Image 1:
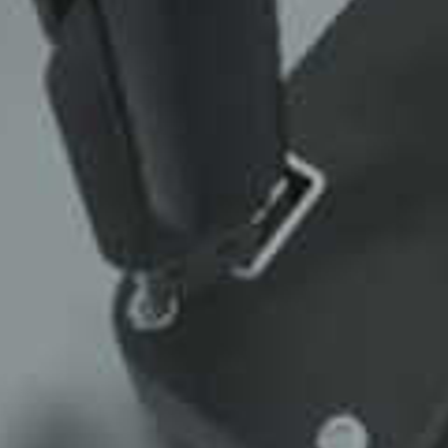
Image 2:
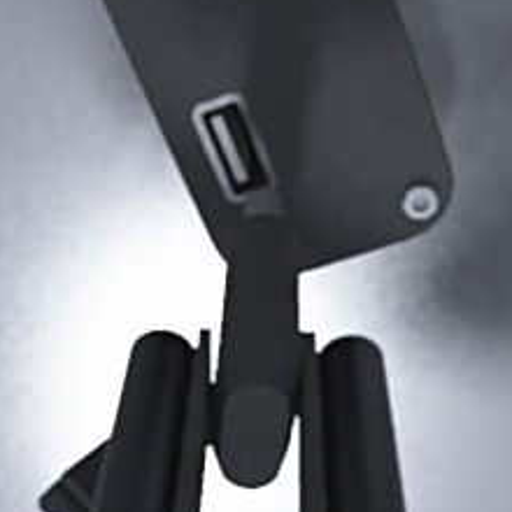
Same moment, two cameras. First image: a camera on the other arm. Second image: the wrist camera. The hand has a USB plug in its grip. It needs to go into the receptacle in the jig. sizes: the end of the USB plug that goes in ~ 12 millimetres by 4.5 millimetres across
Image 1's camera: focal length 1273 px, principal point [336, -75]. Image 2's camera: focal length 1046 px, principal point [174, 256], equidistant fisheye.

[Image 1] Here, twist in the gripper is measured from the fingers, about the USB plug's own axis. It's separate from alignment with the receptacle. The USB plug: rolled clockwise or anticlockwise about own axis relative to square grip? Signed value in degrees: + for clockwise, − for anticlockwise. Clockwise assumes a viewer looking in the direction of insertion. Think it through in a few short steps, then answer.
Across its leading end, its midline runs from [142, 295] to [250, 238]
Square in the fingers, that would run from [144, 298] to [248, 235]
So it's rolled about 4° clockwise
=> 4
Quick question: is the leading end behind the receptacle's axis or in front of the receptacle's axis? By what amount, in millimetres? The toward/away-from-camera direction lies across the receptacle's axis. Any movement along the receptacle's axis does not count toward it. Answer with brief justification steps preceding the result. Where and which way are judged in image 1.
Image 1: leading end at [197, 266], receptacle at [263, 213]
Image 2: leading end at [260, 233], receptacle at [235, 149]
Let g be the gap along the axis, d the offset away from image 1's camera, and s the offset to the right in image 1
s ≈ -7.6 mm
In image 1 it looks -4.4 mm out along the axis: 0.46 g + 0.89 d + 0.05 s = -4.4
In image 2 it looks 10.6 mm out along the axis: 0.37 g - 0.3 d - 0.88 s = 10.6
Solving: g = 4.9 mm, d = -7.0 mm
=> 7.0 mm in front
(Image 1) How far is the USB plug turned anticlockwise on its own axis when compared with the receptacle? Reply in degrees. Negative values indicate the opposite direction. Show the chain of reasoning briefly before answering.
Across its leading end, its midline runs from [142, 295] to [250, 238]
Matched to the receptacle, that would run from [159, 314] to [233, 221]
So it's rolled about 26° clockwise
=> -26
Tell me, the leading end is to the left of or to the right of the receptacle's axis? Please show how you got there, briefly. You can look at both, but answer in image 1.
Leading end at [197, 266], receptacle at [263, 213]
Gap along the axis ≈ 4.9 mm
Pushed straight in, it lands at [201, 287]
Its miss has a component of 72.4 px to the left
Scale that way ≈ 9.54 px/mm
Offset = 72.4 / 9.54 = 7.6 mm
=> Left
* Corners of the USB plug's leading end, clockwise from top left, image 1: [133, 276], [240, 221], [260, 256], [152, 313]
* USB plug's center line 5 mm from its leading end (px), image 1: [192, 244]
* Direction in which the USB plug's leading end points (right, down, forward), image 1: [0.00, 0.64, 0.77]
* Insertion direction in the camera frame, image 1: [0.00, 0.64, 0.77]
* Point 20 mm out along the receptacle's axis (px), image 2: [229, 213]
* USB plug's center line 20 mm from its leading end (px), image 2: [258, 310]
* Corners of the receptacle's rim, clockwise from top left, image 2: [199, 113], [236, 100], [271, 184], [234, 197]
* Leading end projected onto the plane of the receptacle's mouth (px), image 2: [261, 217]
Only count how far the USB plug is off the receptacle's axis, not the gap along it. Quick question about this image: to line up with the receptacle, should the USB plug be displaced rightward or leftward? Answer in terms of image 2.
It should be displaced leftward.
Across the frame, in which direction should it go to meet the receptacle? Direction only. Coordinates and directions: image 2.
left
